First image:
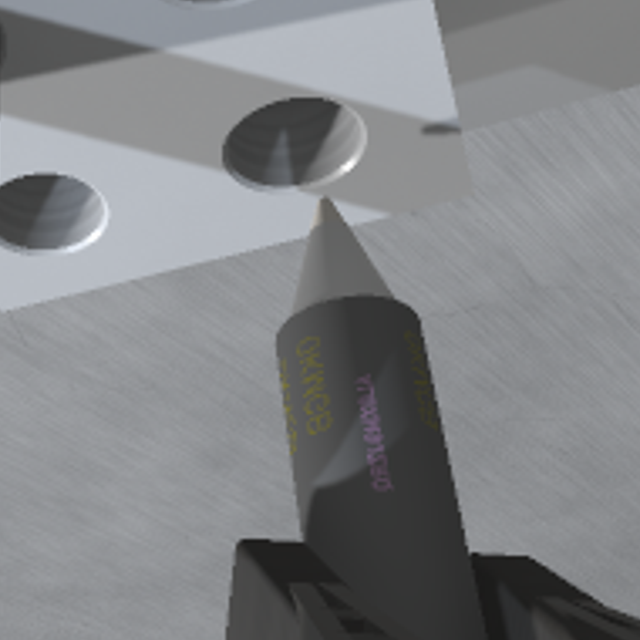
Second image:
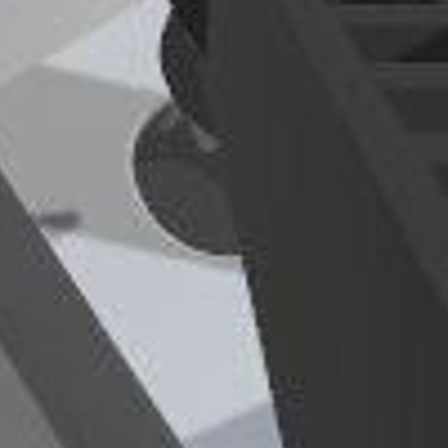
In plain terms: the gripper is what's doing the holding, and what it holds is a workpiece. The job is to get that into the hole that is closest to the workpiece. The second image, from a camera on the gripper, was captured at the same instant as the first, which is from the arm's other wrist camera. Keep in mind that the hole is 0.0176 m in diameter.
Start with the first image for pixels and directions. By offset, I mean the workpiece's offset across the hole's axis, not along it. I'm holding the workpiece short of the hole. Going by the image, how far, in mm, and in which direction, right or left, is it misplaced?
2.8 mm, right
